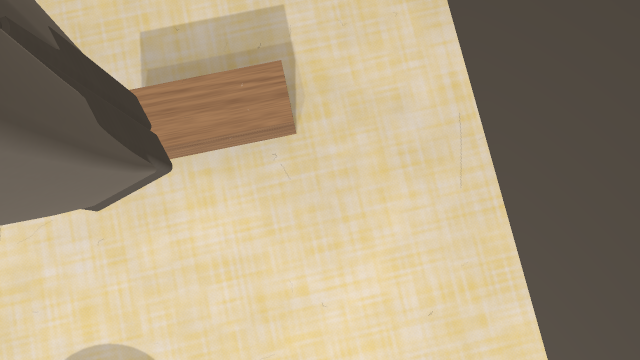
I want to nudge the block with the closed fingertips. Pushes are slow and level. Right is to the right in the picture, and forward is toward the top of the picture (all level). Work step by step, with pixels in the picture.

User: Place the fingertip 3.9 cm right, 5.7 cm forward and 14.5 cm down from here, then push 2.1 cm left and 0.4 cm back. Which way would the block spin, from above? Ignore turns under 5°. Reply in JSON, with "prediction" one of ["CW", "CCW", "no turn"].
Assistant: Center of mass: (213, 113)
Path: (321, 96) to (279, 104)
The line of the push goes through the center of mass.
That leaves almost no lever to turn it.
Answer: {"prediction": "no turn"}
